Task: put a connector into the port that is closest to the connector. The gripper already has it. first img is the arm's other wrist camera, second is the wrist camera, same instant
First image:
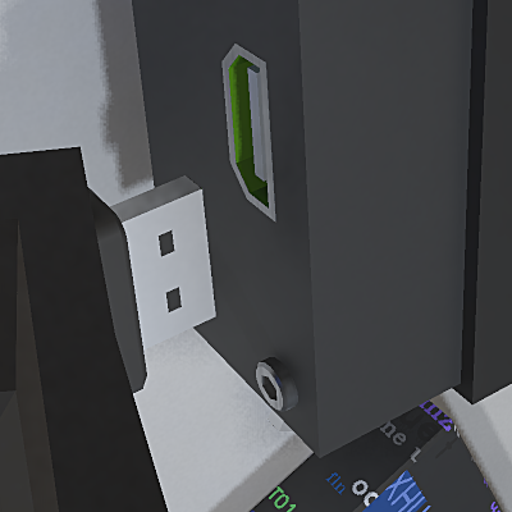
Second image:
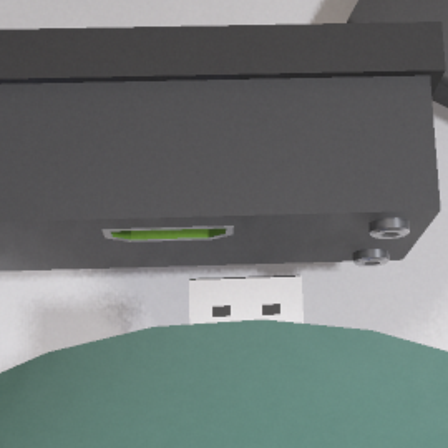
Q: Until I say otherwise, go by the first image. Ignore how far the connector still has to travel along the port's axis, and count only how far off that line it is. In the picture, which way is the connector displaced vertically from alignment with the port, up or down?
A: Down

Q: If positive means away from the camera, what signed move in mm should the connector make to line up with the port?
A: -6 mm

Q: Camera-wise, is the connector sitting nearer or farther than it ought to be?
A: farther
